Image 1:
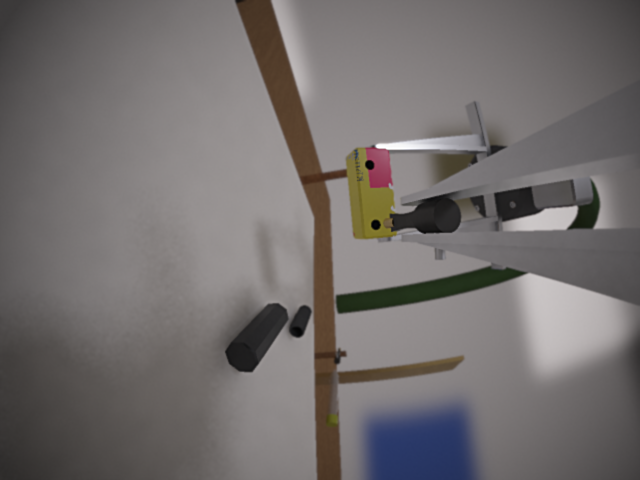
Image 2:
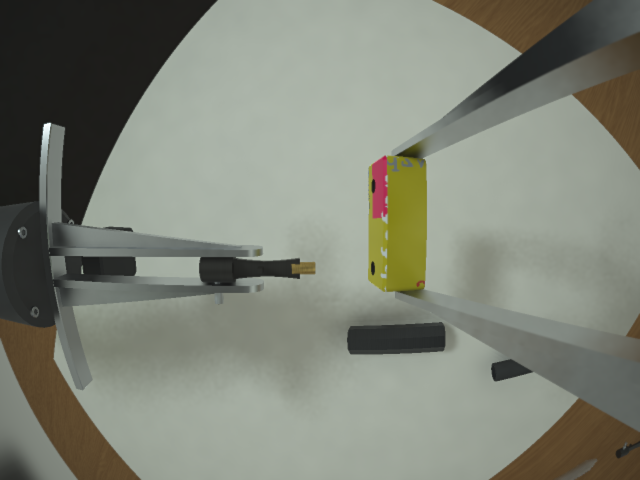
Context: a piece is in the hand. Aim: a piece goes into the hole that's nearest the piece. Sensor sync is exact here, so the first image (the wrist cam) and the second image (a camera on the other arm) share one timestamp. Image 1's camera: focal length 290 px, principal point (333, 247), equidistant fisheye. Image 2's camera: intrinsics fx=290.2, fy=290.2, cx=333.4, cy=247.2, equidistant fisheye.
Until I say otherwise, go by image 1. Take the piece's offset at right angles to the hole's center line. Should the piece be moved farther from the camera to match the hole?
Yes
